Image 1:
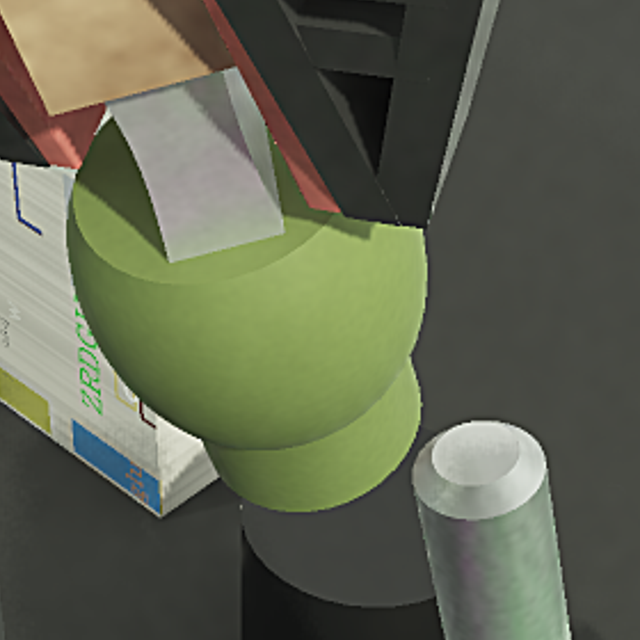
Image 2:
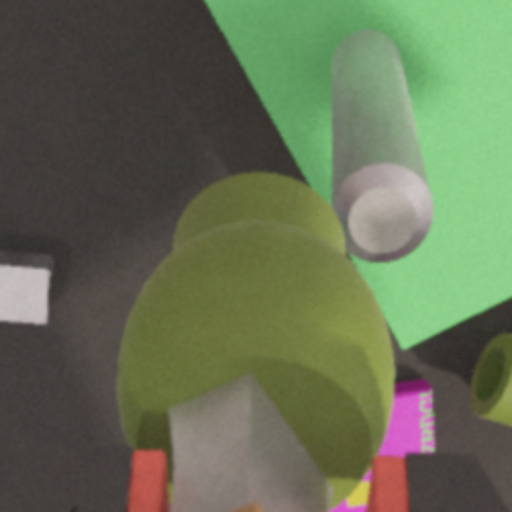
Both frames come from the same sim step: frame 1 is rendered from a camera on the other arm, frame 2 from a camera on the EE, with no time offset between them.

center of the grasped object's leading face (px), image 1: (313, 418)
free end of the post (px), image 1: (475, 452)
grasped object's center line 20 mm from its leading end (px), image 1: (246, 248)
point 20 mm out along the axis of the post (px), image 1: (438, 240)
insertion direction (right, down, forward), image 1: [0.16, 0.77, 0.62]
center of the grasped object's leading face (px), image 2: (259, 249)
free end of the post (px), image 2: (382, 220)
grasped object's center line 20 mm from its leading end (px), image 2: (255, 383)
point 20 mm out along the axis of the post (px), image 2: (392, 307)
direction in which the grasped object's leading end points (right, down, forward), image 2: [0.02, -0.73, 0.69]
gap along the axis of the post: 2.9 mm
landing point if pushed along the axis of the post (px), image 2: (260, 237)
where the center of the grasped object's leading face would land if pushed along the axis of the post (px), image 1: (320, 446)

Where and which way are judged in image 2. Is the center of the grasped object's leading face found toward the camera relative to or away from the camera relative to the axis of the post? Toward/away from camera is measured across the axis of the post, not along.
away

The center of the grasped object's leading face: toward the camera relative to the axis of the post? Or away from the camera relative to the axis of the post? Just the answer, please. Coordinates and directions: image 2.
away

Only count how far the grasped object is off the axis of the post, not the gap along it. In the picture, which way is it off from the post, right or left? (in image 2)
left

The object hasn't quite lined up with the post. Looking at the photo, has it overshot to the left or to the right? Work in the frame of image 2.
It has overshot to the left.

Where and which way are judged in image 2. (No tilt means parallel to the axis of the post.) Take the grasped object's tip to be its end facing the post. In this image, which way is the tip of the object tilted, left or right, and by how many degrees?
Left, 2 degrees

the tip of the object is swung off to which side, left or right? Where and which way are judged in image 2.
left

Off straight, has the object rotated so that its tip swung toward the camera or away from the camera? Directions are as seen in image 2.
Toward the camera

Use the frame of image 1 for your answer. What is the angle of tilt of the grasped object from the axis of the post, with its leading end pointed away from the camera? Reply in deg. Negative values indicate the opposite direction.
+11

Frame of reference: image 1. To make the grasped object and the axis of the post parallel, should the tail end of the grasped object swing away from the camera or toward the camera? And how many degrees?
11° away
